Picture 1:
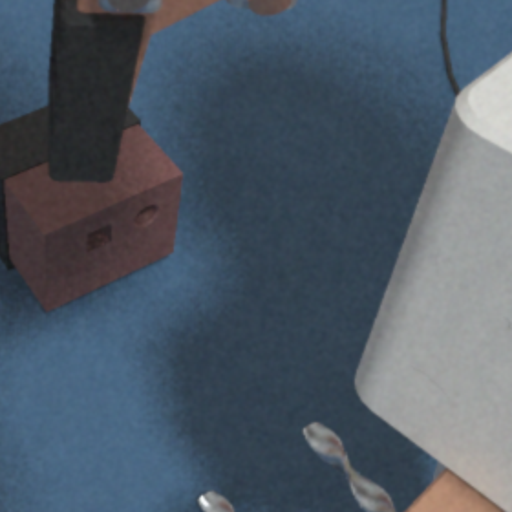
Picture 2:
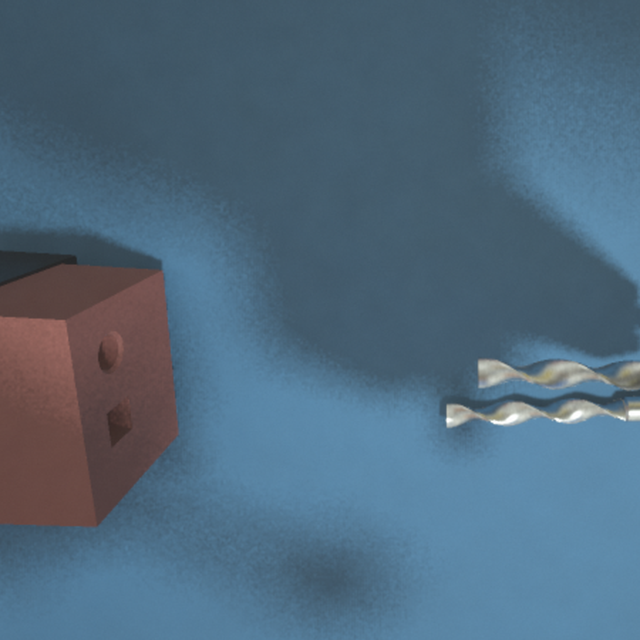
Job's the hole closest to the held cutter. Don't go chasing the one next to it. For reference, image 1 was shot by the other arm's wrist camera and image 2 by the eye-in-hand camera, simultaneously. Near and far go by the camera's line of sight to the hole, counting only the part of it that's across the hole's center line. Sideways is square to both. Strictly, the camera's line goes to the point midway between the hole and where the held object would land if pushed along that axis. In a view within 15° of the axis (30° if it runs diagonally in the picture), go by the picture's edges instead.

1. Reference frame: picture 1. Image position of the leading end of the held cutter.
(311, 426)
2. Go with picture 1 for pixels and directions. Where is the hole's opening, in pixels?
(146, 216)
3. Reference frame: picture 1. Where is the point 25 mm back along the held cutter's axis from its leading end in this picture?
(378, 506)
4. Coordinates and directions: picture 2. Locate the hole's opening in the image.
(111, 352)
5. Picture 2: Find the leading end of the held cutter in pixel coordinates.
(478, 372)
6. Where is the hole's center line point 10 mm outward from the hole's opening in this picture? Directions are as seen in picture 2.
(159, 355)
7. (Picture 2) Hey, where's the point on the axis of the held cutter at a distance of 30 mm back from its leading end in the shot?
(606, 374)
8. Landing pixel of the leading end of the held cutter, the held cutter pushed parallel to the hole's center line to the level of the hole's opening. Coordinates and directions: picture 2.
(117, 354)
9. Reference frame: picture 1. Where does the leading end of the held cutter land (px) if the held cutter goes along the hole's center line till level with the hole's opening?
(142, 222)
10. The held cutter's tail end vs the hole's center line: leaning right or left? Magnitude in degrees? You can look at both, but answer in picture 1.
Right, 1°
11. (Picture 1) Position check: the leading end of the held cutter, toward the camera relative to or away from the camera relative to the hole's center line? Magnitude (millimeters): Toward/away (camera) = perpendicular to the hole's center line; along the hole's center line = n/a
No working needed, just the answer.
Away, 1 mm
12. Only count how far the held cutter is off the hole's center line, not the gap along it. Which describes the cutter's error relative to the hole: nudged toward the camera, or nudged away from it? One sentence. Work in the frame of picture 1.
It's nudged away from the camera.
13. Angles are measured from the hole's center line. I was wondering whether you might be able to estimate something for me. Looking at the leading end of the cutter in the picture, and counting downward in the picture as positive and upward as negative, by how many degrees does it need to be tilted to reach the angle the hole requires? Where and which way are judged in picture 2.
-2°
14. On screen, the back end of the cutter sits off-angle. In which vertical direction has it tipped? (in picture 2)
Up
